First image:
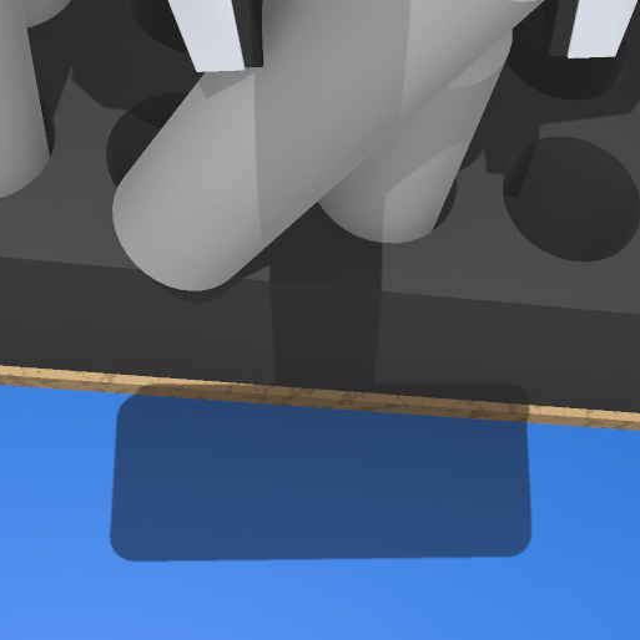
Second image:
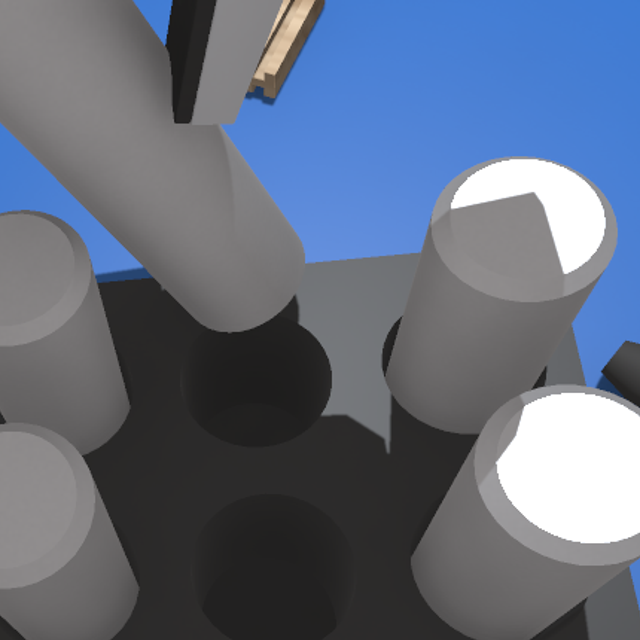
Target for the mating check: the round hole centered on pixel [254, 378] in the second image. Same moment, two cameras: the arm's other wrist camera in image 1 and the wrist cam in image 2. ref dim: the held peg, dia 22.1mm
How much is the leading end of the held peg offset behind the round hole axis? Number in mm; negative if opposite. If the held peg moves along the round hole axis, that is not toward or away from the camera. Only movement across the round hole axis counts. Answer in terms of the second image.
16.6
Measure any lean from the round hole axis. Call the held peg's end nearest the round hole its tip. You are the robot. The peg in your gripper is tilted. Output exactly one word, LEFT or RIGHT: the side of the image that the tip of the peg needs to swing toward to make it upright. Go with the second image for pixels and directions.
LEFT
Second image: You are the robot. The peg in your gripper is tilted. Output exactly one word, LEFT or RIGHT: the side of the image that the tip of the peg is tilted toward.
RIGHT
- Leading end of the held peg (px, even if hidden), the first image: (177, 229)
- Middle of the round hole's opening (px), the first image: (185, 156)
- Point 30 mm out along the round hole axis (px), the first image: (187, 38)
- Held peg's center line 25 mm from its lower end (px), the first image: (246, 155)
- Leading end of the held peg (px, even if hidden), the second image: (246, 278)
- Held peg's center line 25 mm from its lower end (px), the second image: (184, 204)
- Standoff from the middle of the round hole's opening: 4.9 mm
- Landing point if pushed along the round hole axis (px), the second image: (246, 293)
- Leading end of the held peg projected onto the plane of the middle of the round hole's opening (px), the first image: (177, 244)
